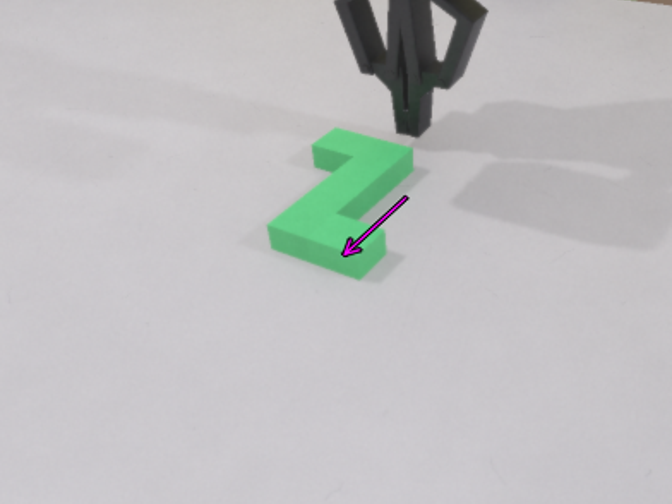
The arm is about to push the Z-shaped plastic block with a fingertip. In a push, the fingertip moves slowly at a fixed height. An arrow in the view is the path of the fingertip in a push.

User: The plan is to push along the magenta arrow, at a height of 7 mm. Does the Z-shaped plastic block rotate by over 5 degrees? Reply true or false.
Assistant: true
